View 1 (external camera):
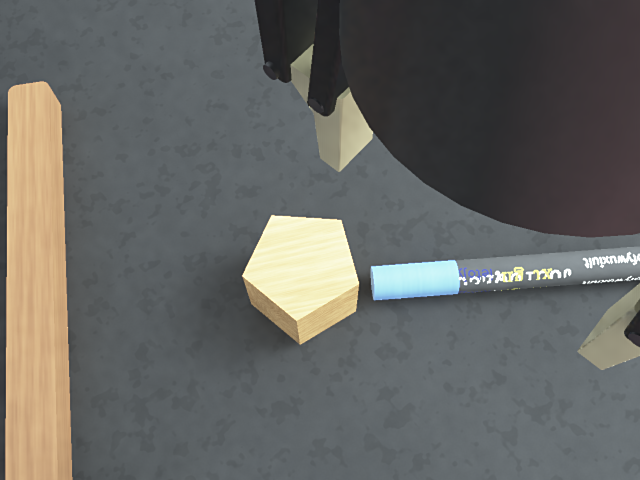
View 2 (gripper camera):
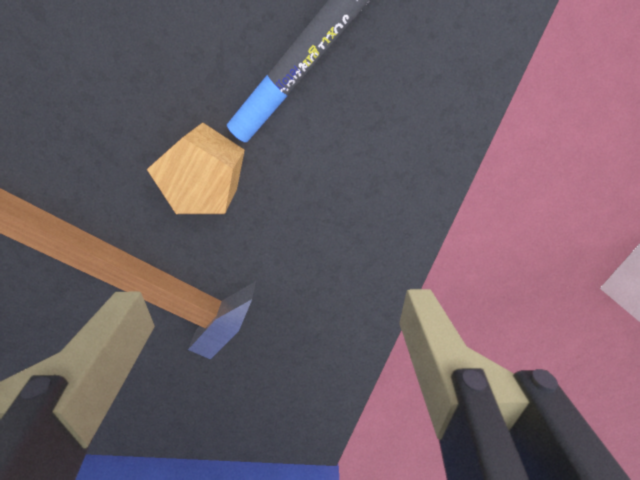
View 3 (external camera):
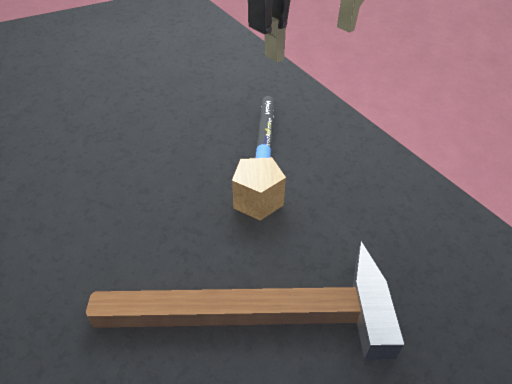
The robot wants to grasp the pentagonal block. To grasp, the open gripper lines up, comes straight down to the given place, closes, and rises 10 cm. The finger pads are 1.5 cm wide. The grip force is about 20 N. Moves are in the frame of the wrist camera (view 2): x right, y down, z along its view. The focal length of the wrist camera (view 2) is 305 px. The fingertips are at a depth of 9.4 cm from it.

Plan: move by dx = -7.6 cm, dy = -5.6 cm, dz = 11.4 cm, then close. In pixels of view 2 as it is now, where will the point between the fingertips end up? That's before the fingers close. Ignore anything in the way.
[189, 189]

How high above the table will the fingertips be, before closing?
2.1 cm

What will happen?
It's held firmly, and lifts cleanly.

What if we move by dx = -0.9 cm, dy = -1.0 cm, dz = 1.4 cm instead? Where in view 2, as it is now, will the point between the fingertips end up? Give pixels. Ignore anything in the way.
[257, 271]

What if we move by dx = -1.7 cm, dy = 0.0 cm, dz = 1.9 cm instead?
[237, 297]

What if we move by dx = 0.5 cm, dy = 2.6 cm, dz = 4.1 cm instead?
[301, 346]

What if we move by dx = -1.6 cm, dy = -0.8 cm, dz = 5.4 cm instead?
[260, 267]

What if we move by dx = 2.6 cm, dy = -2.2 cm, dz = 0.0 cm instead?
[362, 237]

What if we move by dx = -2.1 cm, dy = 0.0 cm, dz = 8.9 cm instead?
[262, 275]

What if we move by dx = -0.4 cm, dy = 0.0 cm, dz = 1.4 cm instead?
[270, 300]

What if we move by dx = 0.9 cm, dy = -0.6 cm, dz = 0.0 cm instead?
[305, 290]
